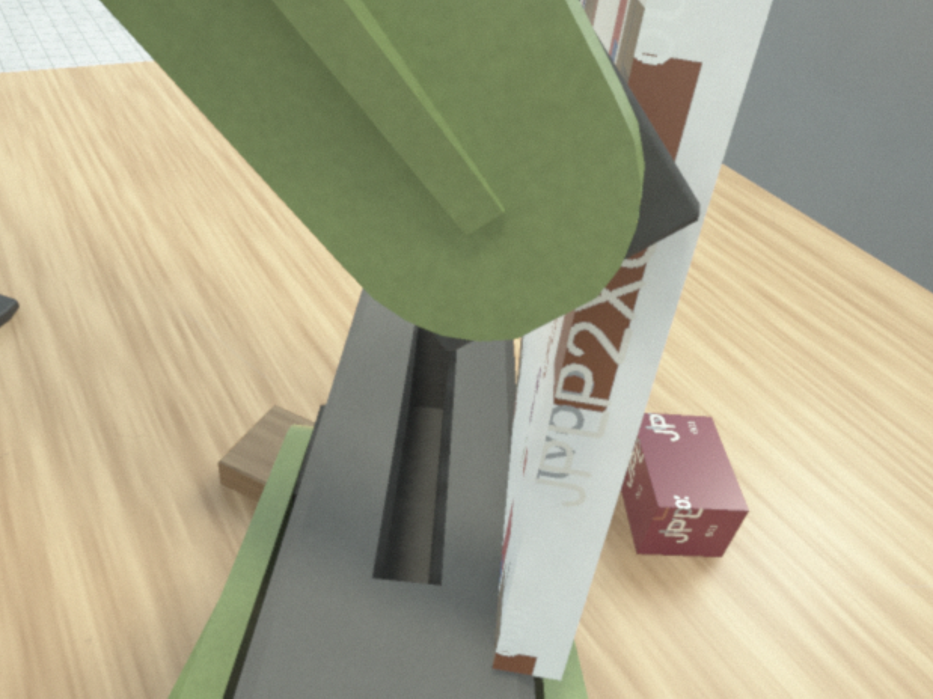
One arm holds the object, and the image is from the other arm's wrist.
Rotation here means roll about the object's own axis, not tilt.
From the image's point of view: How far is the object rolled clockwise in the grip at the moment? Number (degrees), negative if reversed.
-9
